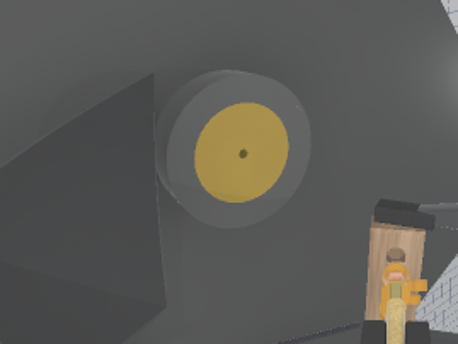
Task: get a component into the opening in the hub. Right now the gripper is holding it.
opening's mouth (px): x=396, y=257
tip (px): x=396, y=268
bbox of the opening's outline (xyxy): [386, 248, 405, 265]
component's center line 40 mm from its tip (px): x=395, y=326
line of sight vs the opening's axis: 25.1°
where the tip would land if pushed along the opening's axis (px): x=396, y=257
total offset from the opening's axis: 0 mm
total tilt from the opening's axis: 0.1°
